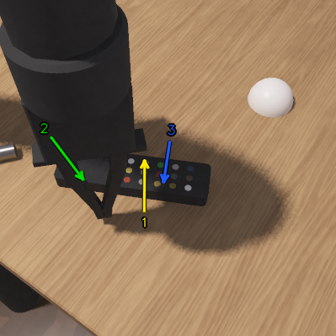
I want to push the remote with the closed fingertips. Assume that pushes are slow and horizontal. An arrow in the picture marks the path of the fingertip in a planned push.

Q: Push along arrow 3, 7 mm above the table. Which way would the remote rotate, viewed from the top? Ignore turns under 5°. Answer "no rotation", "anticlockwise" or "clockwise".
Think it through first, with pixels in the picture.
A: The push goes from [169, 141] to [163, 181].
In the picture, it goes mostly down.
The center of mass is at [133, 175].
The push's line passes right of the center of mass.
Pushing down, right of the center of mass, turns it clockwise.
Answer: clockwise
